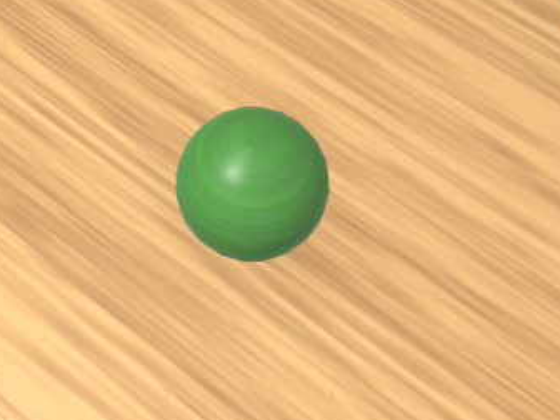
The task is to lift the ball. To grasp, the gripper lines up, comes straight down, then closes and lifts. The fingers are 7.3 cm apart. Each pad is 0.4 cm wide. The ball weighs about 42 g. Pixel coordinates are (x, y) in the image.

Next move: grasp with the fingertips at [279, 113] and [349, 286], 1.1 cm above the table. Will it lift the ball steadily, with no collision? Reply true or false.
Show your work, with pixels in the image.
Way in: clear.
The fingers overlap it by 3.0 cm from their tips.
They only catch its edge, so the first finger pushes it aside.
Answer: false
